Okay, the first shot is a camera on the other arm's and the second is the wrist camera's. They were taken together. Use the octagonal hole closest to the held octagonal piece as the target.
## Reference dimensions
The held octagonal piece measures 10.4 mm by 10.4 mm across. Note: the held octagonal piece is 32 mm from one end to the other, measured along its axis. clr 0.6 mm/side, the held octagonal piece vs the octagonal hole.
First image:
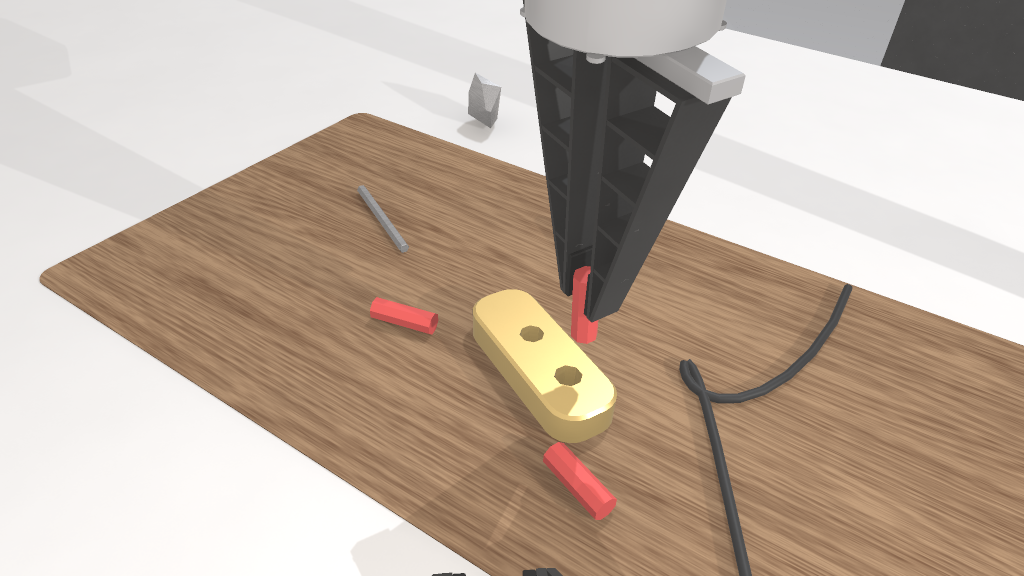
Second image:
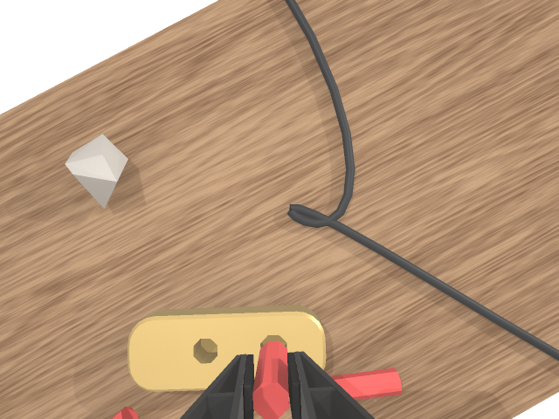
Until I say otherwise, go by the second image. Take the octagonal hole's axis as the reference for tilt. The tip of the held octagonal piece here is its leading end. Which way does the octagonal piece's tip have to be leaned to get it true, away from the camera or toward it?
Away
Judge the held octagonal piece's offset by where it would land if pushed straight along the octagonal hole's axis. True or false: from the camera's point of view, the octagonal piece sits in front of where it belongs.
True
